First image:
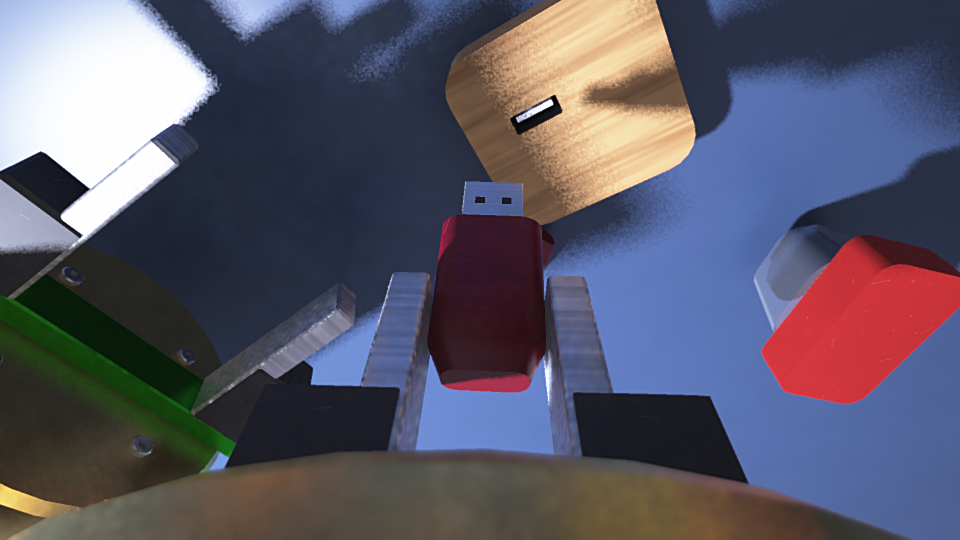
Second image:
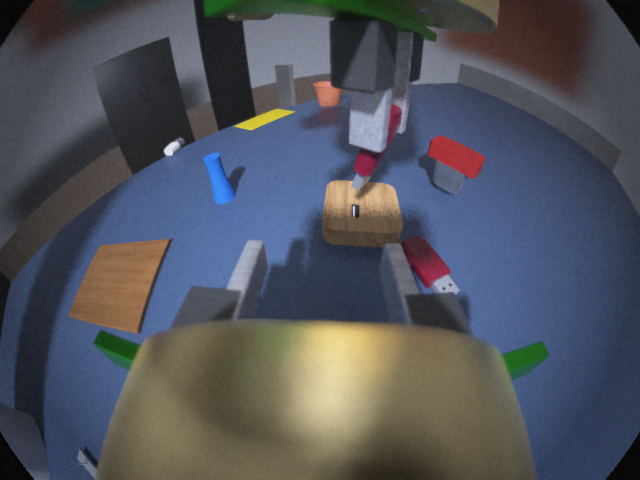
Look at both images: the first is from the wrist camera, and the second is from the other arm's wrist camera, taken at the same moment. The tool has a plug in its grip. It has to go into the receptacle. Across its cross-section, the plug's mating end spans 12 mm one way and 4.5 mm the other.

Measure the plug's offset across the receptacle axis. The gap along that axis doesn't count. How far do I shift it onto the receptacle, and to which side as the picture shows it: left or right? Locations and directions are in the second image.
1.2 mm to the left
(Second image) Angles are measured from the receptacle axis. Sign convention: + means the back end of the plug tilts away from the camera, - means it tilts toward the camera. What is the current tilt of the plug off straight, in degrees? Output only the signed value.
-8
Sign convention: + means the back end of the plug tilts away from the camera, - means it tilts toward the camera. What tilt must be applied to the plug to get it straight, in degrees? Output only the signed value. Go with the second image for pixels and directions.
+8
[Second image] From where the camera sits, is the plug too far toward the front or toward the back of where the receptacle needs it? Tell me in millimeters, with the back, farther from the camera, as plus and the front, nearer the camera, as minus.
-11.9 mm
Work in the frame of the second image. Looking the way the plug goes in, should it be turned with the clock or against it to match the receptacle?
Against it
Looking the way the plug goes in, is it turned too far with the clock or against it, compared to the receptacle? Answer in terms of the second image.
With it
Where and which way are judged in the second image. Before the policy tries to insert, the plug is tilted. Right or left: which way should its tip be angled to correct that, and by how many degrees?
Right, 13 degrees
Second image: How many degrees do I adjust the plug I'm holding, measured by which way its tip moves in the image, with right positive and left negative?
13°
